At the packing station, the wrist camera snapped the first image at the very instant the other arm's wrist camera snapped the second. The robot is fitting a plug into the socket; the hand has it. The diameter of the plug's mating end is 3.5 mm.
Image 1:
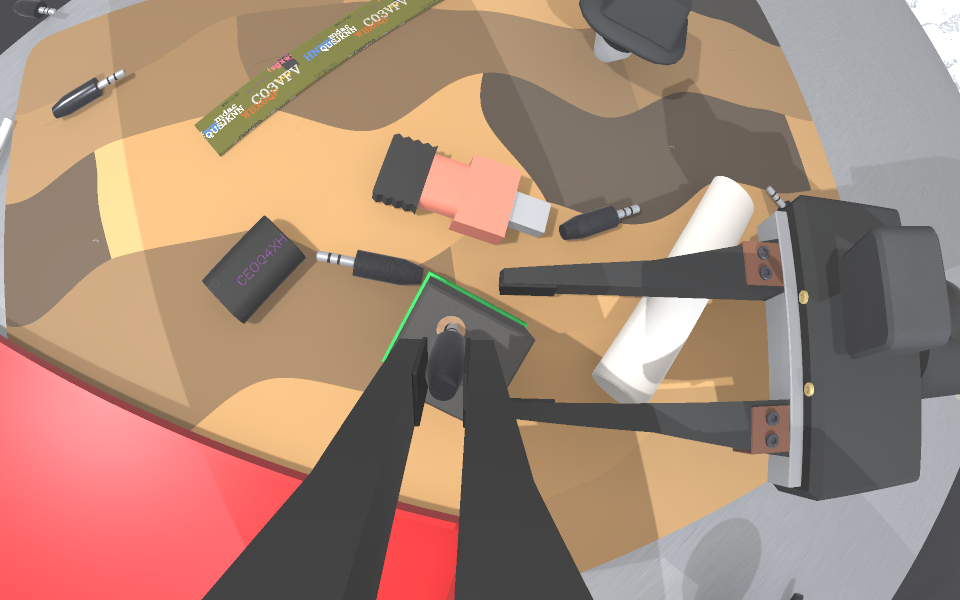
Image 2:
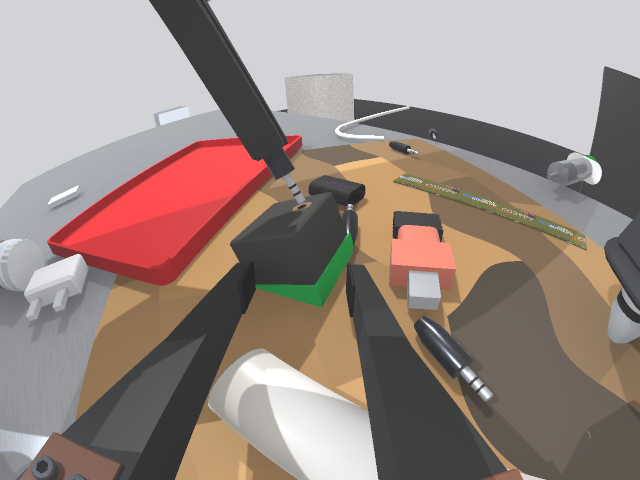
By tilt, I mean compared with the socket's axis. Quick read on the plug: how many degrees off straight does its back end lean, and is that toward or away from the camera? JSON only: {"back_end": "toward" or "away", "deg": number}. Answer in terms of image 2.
{"back_end": "away", "deg": 6}
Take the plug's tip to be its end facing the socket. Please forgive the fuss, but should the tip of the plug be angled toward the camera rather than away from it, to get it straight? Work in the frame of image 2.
No
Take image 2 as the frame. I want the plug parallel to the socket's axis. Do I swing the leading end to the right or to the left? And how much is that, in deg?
8° left
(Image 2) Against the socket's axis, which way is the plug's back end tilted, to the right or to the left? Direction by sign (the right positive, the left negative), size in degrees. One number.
-8
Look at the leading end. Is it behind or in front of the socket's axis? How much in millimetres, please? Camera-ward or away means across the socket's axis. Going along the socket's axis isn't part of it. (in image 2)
1 mm in front
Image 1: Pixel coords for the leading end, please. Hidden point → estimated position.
[452, 328]
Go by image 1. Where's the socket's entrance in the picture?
[451, 330]
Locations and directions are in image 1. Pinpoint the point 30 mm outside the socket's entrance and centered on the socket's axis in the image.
[453, 356]
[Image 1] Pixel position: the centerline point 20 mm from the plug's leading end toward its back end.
[448, 356]
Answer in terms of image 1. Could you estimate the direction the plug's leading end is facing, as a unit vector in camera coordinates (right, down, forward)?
[0.01, -0.30, 0.95]
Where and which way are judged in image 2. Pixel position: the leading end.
[302, 202]
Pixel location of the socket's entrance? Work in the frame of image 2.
[301, 206]
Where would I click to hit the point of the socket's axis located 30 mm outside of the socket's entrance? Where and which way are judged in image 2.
[274, 141]
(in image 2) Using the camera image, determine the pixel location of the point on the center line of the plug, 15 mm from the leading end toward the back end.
[284, 172]
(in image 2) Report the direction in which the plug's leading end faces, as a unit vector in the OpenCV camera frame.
[0.49, 0.81, 0.33]
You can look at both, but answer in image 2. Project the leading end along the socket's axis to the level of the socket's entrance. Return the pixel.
[303, 206]
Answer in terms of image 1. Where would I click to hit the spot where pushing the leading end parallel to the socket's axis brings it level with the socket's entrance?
[452, 327]
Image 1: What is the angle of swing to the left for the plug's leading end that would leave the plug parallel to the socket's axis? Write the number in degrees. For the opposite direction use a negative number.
5
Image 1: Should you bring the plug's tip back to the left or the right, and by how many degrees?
The left, 5°
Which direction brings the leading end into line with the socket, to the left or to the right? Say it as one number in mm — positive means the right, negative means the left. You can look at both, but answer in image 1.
0
